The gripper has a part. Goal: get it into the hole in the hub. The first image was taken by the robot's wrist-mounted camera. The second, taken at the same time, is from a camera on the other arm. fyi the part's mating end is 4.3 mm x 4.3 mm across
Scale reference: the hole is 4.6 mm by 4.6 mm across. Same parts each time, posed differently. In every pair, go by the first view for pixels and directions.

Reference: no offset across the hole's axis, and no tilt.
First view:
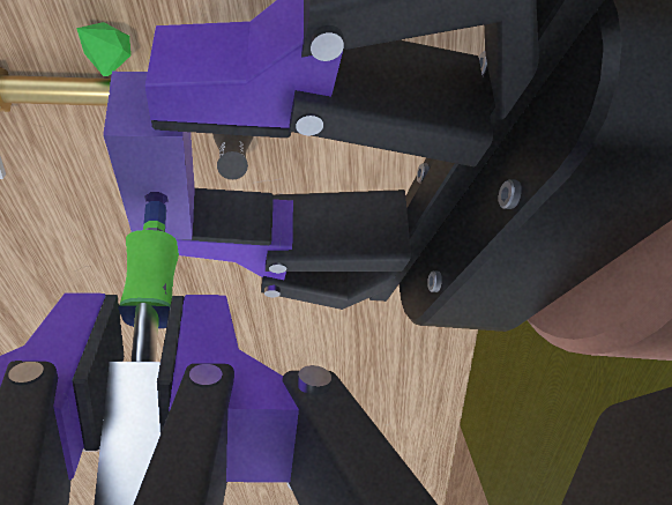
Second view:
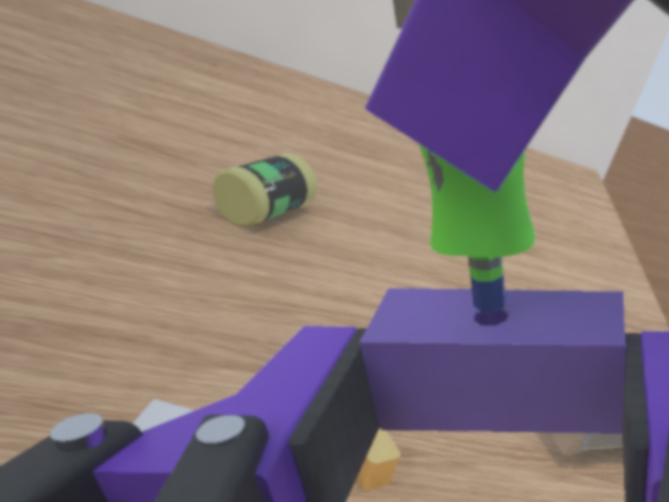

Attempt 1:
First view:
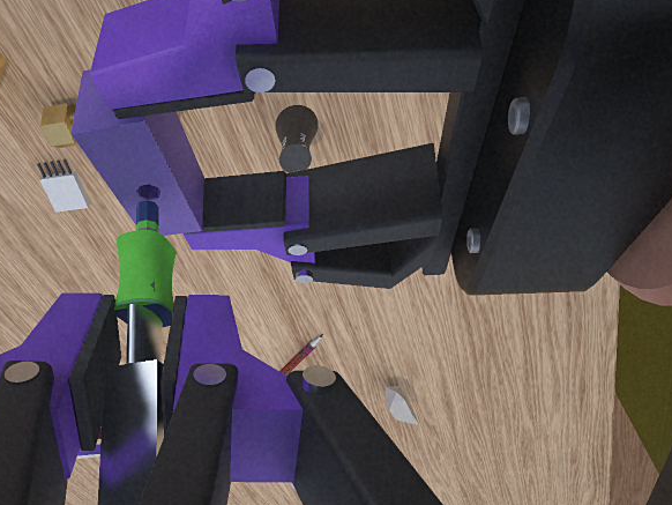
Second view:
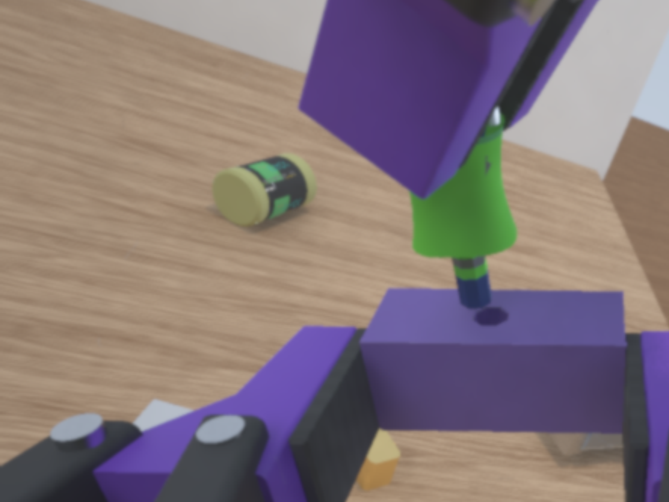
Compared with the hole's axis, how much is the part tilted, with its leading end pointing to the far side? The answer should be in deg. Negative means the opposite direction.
-1
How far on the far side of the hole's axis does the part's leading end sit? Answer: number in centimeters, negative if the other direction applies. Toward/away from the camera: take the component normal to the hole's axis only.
0.2
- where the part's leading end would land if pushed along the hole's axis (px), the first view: (148, 198)

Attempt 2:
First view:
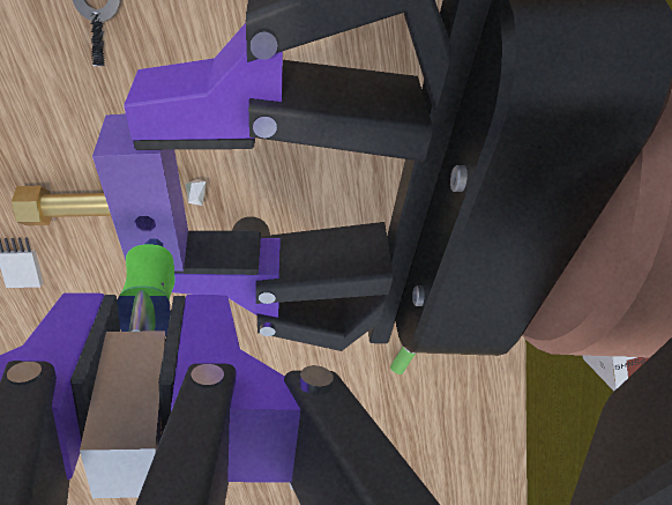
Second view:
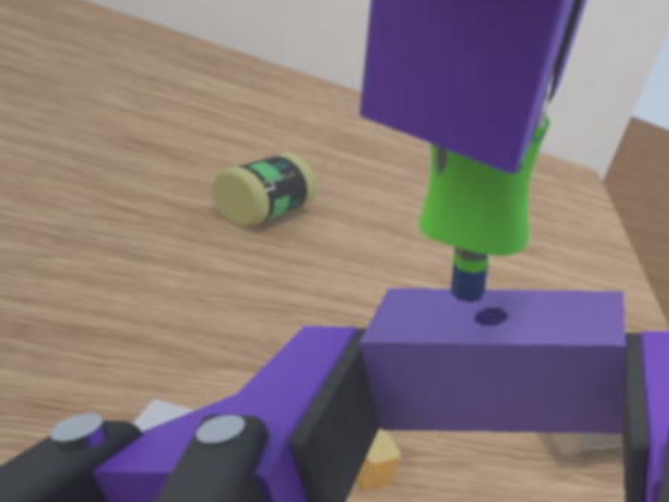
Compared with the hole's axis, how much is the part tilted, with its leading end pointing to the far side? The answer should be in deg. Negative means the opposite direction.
13
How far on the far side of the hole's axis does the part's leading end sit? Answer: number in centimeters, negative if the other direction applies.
0.2
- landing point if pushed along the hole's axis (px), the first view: (156, 231)

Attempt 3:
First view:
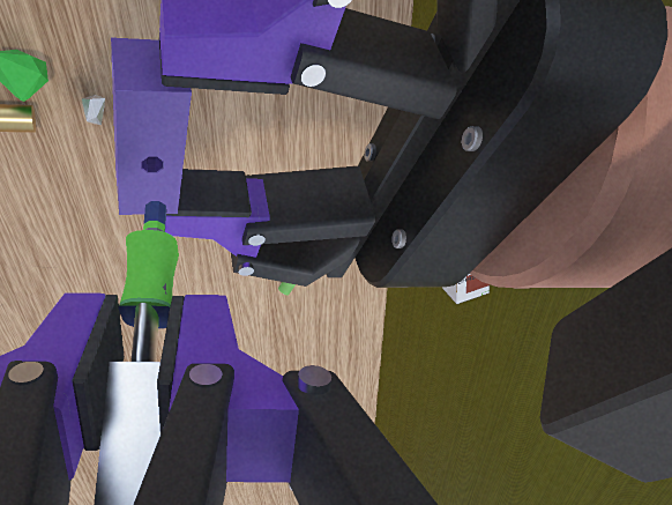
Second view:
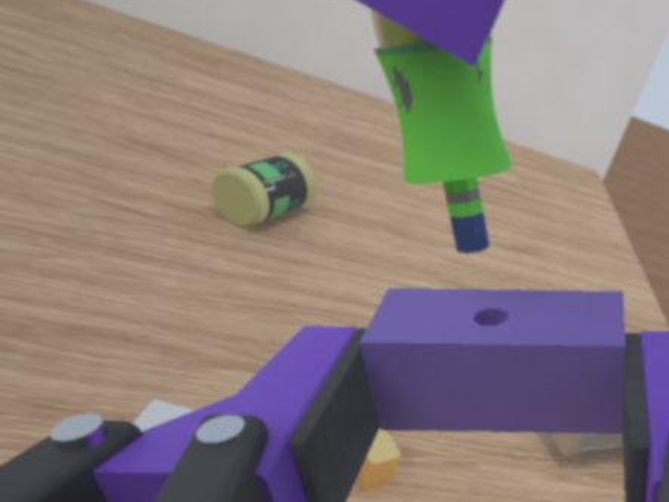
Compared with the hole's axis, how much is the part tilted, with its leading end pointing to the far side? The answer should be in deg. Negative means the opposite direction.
-5
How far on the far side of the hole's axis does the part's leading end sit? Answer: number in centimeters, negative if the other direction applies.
0.1
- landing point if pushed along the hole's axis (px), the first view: (151, 170)

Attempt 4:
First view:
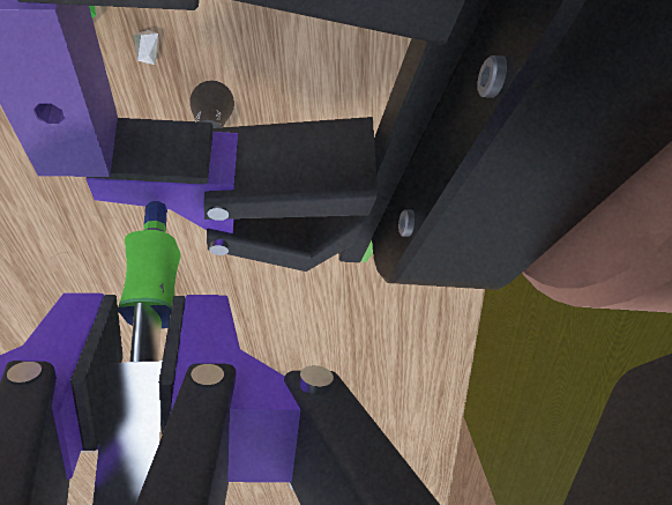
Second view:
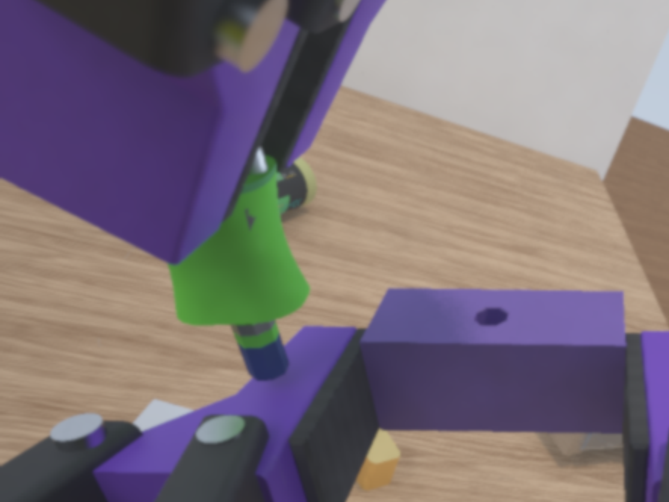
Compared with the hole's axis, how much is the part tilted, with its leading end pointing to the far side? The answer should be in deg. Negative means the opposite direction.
0
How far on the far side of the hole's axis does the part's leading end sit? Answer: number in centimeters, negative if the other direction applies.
2.0
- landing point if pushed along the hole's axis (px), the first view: (156, 201)
